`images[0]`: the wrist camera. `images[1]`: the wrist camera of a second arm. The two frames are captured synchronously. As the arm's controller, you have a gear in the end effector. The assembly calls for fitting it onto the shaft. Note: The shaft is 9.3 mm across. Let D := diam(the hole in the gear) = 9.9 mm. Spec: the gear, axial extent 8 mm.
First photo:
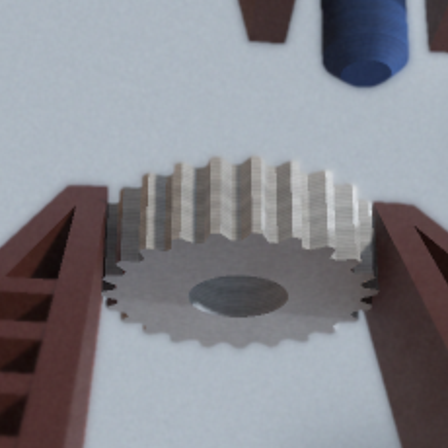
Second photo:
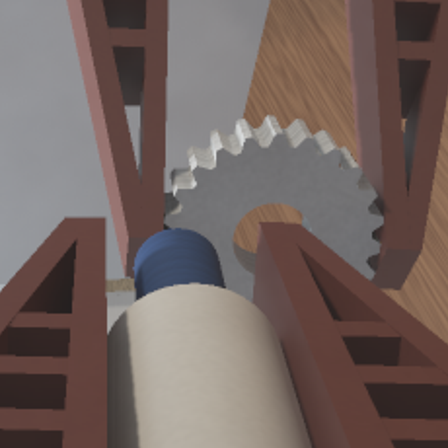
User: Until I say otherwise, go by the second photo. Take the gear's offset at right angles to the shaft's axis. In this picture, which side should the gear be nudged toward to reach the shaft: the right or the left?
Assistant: It should be nudged toward the left.
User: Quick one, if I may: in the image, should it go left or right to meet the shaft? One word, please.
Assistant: left
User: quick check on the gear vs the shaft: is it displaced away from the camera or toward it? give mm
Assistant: away from the camera, 7.1 mm
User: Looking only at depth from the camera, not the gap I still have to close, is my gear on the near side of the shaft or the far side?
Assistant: It's on the far side.
